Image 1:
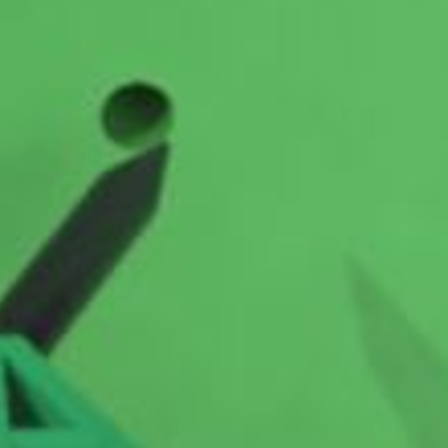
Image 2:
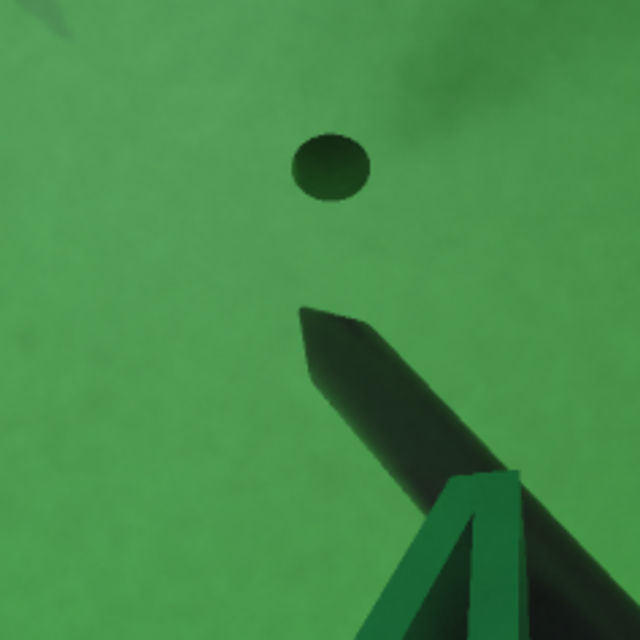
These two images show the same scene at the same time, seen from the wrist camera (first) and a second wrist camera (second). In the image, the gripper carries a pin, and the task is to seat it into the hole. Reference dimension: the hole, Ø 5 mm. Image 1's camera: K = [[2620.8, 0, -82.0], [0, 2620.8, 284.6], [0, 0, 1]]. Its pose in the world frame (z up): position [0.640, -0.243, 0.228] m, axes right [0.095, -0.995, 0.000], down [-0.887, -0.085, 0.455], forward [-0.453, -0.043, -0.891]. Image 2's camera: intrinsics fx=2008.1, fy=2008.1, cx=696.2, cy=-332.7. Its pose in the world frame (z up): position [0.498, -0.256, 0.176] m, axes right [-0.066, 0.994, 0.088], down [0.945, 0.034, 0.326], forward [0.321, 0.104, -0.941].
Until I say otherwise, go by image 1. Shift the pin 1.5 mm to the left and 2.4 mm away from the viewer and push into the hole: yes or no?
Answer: No. Tilt the pin's rear end 28° to the right and 3° toward the viewer, pivoting on its tip. Then make that move, and push it straight in.
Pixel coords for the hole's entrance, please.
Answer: (137,116)
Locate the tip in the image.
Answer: (166,145)
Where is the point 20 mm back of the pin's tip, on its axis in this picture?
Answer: (36,313)
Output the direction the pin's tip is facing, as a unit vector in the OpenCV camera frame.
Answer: [0.45, -0.53, 0.72]
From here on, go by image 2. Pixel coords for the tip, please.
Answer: (303,311)
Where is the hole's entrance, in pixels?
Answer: (331,167)
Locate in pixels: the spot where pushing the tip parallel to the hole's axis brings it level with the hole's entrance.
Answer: (319,205)
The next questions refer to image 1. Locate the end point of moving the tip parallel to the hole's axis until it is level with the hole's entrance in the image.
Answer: (152,79)
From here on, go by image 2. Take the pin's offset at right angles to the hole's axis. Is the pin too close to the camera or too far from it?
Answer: Too far
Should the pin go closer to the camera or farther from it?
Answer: Closer
